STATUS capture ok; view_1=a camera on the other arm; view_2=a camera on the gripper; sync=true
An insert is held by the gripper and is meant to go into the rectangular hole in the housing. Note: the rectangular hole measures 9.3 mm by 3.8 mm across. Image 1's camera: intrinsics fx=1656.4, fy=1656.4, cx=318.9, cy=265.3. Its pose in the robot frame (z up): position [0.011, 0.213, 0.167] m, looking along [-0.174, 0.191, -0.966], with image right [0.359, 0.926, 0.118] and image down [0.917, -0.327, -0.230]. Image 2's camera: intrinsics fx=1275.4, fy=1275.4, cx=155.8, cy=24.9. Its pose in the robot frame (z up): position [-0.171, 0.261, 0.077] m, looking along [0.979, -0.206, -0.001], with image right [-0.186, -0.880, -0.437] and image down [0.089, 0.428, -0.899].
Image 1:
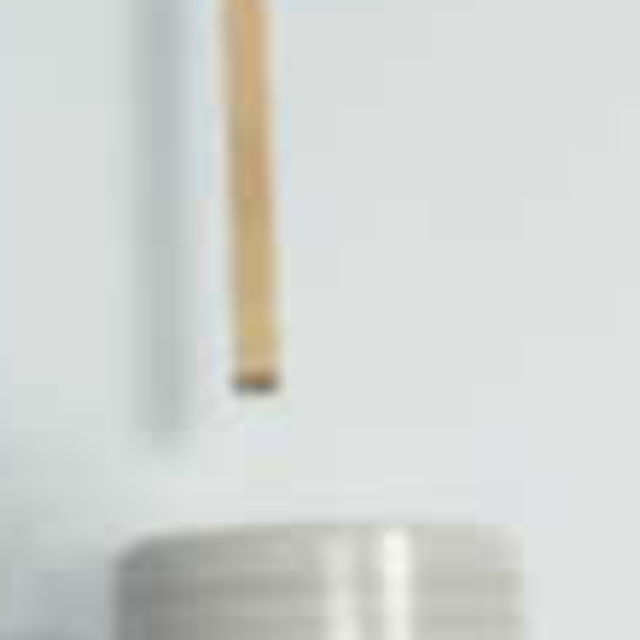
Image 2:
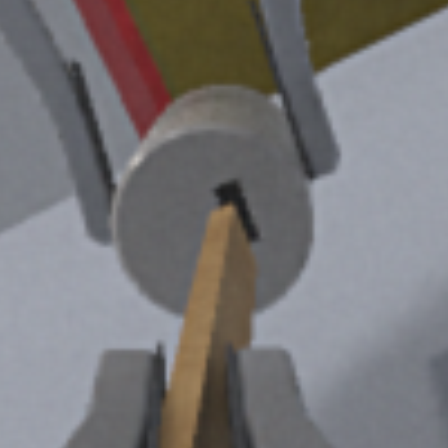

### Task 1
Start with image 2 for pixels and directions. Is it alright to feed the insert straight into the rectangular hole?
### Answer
Not yet. Shift the insert 0.6 mm up in the image. Then slide it straight in.
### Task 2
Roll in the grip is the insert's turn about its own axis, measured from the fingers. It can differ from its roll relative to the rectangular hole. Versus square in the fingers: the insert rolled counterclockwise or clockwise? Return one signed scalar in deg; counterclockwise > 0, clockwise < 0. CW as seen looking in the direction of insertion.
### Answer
21
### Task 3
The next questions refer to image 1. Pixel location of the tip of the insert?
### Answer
(256, 385)
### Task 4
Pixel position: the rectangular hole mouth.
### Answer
(258, 543)
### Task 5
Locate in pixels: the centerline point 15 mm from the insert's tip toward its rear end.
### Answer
(249, 190)
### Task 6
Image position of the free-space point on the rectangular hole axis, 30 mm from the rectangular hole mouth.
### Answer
(245, 144)
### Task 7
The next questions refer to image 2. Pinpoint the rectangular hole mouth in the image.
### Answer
(237, 214)
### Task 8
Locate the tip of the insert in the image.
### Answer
(233, 238)
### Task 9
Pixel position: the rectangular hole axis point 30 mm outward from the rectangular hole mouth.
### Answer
(228, 271)
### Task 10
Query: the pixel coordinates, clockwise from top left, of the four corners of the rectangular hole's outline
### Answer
(212, 188), (237, 179), (261, 239), (236, 248)
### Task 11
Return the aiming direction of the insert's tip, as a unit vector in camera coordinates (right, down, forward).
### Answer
[0.10, -0.08, 0.99]
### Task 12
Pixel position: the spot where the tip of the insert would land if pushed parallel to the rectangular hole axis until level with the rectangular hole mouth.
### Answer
(237, 218)
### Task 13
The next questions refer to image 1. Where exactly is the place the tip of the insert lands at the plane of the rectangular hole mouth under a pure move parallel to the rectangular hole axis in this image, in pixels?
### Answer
(261, 543)
